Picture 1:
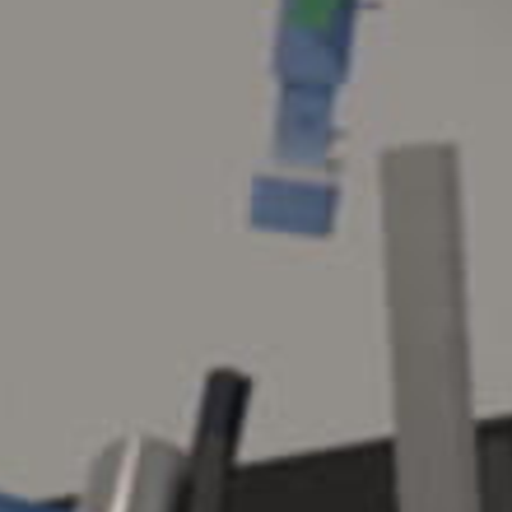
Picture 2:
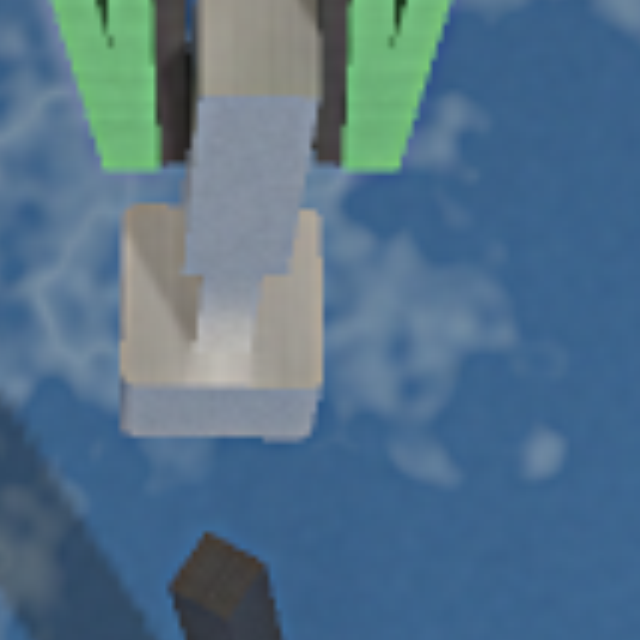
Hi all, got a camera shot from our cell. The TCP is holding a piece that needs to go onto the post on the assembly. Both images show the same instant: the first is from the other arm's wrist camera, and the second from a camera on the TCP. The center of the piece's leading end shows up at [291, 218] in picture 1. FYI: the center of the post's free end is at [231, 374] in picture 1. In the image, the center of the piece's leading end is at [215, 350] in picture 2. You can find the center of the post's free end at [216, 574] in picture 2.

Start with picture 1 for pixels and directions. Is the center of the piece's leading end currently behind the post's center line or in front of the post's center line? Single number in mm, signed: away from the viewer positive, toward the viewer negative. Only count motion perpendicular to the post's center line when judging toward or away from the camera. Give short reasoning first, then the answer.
Picture 1: leading end at [291, 218], post at [231, 374]
Picture 2: leading end at [215, 350], post at [216, 574]
Let g be the gap along the axis, d the offset away from picture 1's camera, and s the offset to the right in picture 1
s ≈ 4.4 mm
In picture 1 it looks 28.4 mm out along the axis: 0.95 g + 0.32 d = 28.4
In picture 2 it looks 4.3 mm across the axis (right is positive): -0.98 d + 0.21 s = 4.3
Solving: g = 31.1 mm, d = -3.4 mm
Final answer: -3.4

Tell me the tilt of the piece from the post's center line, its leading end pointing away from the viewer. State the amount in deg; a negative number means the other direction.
9

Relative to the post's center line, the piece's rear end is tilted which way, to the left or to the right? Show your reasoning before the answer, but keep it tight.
Leading end at [291, 218]
30 mm back along its center line: [313, 50]
If it were straight, that would be at [330, 49]
The difference has a component of 16.4 px to the left
At about 5.98 px/mm, that's 16.4 / 5.98 = 2.7 mm
Its rear end leans asin(2.7 / 30) = 5° that way, so its leading end points to the right
Final answer: left

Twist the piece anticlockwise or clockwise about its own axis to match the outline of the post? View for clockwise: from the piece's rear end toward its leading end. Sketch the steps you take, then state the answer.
Across its leading end, its midline runs from [250, 212] to [333, 224]
Matched to the post, that would run from [259, 205] to [325, 231]
So it's rolled about 33° anticlockwise
Final answer: clockwise
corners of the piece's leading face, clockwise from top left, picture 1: [255, 198], [336, 210], [330, 239], [244, 227]
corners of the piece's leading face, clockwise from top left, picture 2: [121, 262], [309, 266], [312, 440], [117, 436]
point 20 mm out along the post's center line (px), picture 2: [189, 470]
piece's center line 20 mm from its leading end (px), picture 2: [230, 229]
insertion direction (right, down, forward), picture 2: [0.10, 0.51, 0.85]
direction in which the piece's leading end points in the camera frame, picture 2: [-0.07, 0.44, 0.90]
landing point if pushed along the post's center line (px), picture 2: [254, 525]
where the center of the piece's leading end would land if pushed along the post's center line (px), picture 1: [253, 385]
